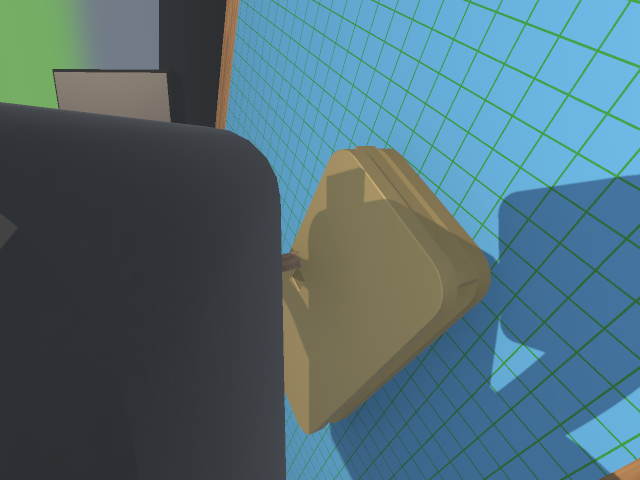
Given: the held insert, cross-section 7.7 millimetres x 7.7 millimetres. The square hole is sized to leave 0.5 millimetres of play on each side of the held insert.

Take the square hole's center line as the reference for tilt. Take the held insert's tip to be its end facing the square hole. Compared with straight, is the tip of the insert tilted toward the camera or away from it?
The tip is tilted 15° away from the camera.
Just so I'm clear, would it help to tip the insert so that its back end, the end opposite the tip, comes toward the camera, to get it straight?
No
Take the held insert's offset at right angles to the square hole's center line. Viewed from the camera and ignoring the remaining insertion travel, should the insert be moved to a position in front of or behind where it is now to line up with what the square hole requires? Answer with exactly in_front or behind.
behind
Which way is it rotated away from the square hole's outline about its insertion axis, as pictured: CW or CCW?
CW
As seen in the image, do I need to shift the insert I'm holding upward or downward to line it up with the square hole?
downward
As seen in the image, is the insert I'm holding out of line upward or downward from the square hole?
upward
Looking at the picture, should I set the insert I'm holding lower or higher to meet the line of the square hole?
lower
